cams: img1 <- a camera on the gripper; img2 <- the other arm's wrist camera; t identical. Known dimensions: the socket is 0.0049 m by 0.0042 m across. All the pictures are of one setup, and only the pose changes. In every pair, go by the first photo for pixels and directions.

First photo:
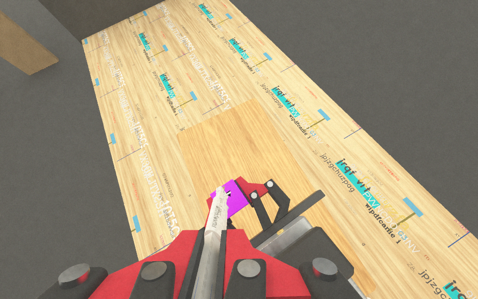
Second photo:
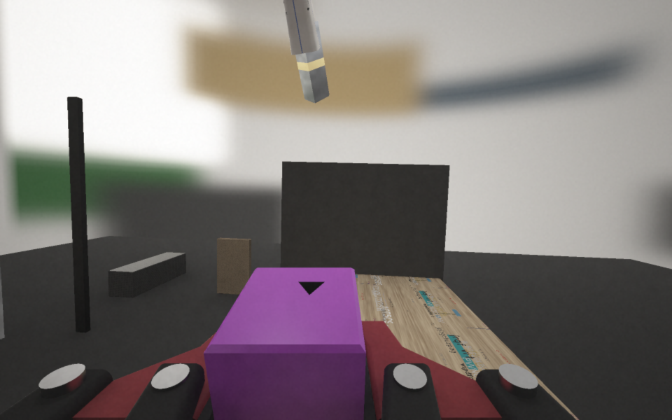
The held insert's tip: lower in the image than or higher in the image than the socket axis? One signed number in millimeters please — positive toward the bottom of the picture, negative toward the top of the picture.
-3
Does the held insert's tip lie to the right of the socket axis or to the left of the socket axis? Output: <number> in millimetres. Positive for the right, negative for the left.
0
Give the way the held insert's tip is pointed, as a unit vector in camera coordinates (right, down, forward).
[-0.03, -0.15, 0.99]
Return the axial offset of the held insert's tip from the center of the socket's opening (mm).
31 mm

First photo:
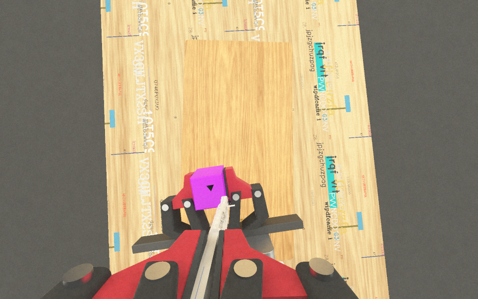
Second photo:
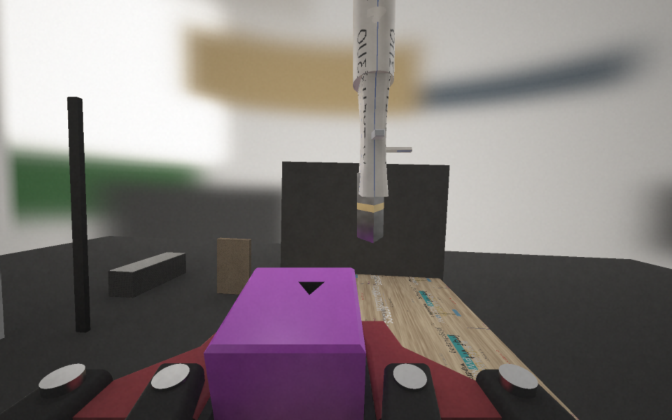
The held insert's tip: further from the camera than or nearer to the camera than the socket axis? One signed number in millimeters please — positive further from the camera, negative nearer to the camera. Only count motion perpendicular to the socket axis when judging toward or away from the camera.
1
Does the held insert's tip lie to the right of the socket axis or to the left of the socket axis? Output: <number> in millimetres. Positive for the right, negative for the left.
11
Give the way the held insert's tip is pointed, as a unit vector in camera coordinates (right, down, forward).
[0.00, -0.02, 1.00]
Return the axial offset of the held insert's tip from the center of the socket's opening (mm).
11 mm

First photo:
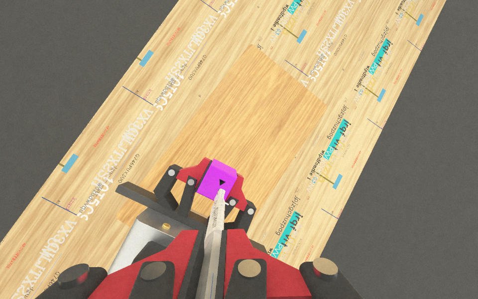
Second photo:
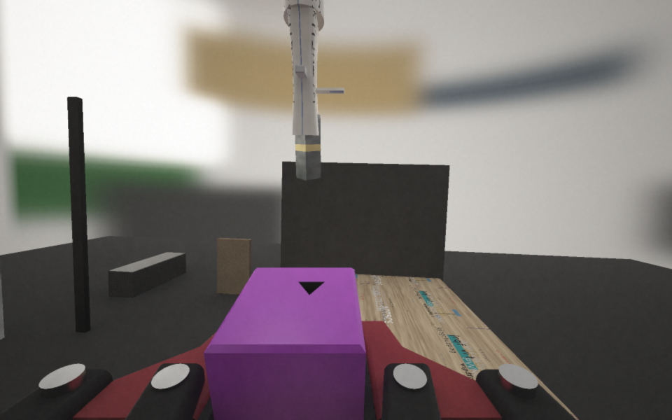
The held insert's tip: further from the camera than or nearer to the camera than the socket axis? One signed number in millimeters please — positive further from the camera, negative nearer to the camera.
0
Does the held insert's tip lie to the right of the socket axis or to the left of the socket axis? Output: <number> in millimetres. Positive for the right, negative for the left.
0
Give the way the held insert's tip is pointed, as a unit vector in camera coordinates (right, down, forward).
[-0.05, -0.12, 0.99]
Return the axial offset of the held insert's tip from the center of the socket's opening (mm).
19 mm

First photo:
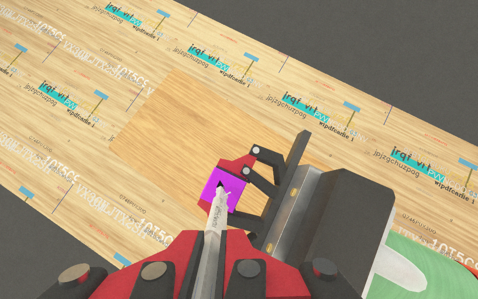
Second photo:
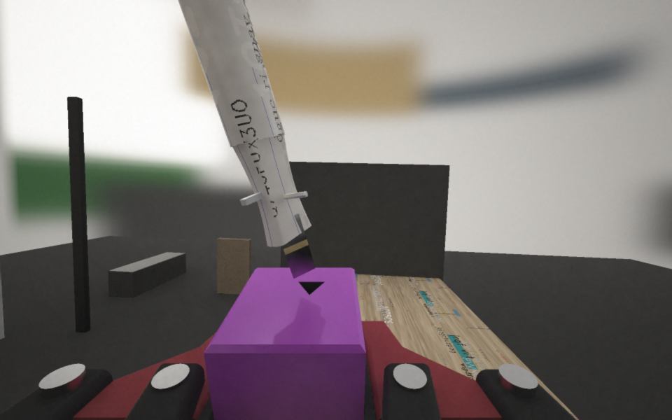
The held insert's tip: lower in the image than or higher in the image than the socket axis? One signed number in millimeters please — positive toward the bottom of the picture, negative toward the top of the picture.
2
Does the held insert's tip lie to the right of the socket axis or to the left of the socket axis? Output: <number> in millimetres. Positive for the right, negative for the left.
1
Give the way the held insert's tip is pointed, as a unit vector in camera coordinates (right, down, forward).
[-0.03, -0.15, 0.99]
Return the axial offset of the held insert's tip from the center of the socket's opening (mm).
4 mm
